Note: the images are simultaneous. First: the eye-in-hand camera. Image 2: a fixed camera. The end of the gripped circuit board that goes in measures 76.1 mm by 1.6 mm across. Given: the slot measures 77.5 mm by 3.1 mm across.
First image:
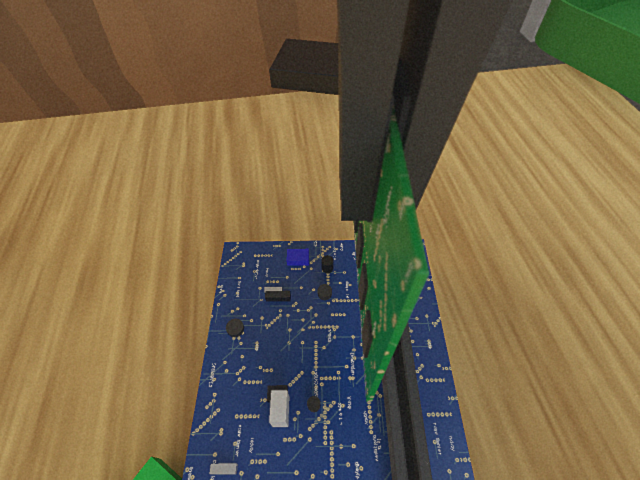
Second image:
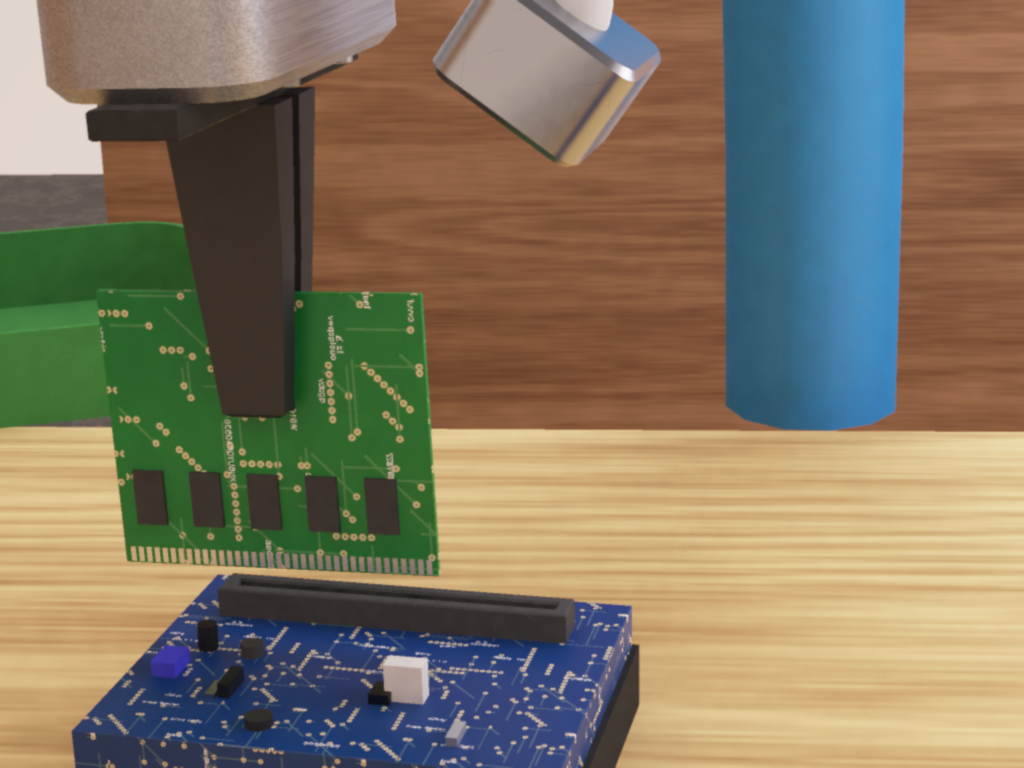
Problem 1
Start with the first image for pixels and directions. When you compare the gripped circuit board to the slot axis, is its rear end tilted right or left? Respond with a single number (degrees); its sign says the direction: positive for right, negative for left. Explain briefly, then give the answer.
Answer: Bottom at [359, 280]
30 mm back along its center line: [369, 223]
If it were straight, that would be at [367, 225]
The difference has a component of 0.5 px right
At about 3.74 px/mm, that's 0.5 / 3.74 = 0.1 mm
Its rear end leans asin(0.1 / 30) = 0° that way
=> 0
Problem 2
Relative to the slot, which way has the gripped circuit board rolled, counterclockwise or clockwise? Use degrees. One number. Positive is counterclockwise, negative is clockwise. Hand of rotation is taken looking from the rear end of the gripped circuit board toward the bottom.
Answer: 0
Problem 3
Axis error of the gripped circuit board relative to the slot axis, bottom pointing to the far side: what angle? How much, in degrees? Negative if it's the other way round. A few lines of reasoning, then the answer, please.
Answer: If it were straight, the gripped circuit board would be seen about 30° from end-on
It's seen about 31° from end-on
Its rear end leans 31 - 30 = 1° to the far side, so its bottom points to the near side
=> -1
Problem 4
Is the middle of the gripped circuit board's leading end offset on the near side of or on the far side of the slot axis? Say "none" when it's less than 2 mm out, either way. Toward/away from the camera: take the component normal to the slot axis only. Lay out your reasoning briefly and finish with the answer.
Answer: The first image: bottom at [359, 280], slot at [398, 358]
The second image: bottom at [281, 567], slot at [394, 593]
Let g be the gap along the axis, d the offset away from the first image's camera, and s the offset to the right in the first image
s ≈ -18.8 mm
In the first image it looks 15.8 mm out along the axis: 0.35 g + 0.92 d + 0.2 s = 15.8
In the second image it looks 7.2 mm out along the axis: 0.91 g + 0.25 d + 0.32 s = 7.2
Solving: g = 9.7 mm, d = 17.6 mm
=> far side
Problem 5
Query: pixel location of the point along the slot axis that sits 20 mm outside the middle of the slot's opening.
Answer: [410, 335]
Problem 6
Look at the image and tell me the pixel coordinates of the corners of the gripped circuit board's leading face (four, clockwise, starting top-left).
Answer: [351, 200], [355, 200], [371, 395], [365, 395]
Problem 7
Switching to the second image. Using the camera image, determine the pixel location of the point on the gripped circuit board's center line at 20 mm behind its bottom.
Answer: [273, 486]
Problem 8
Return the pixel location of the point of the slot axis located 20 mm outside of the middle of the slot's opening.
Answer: [390, 513]
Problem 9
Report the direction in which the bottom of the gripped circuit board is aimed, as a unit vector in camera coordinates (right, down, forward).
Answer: [0.05, 0.96, 0.29]
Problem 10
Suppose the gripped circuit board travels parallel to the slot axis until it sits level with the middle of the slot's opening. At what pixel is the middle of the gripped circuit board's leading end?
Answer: [283, 605]
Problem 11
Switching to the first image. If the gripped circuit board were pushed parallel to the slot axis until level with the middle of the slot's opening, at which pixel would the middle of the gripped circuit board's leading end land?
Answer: [357, 293]
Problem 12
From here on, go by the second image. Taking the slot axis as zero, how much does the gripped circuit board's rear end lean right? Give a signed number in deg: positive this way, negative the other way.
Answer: -1
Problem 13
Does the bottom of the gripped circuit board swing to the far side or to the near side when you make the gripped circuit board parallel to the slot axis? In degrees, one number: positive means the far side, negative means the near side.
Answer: 1
